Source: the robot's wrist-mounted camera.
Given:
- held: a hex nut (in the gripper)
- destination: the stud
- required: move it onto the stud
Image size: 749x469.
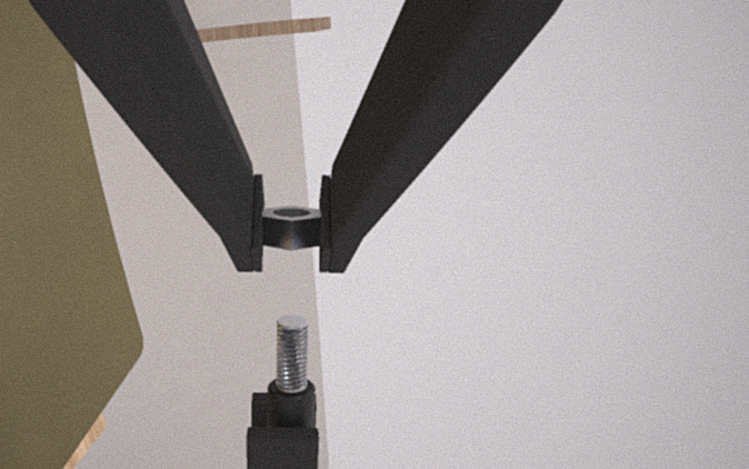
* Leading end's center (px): (291, 241)

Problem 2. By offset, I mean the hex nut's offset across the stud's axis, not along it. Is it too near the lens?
Yes
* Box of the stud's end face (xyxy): [276, 314, 308, 327]
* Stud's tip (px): (292, 320)
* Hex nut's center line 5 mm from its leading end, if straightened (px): (291, 220)
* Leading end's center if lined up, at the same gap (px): (293, 238)
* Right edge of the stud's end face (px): (308, 320)

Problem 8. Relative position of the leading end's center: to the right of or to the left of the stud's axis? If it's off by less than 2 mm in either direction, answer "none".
none

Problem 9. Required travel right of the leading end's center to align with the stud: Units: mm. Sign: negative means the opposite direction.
1
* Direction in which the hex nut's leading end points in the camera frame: [-0.01, 0.97, 0.24]
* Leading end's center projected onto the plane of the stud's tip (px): (290, 326)
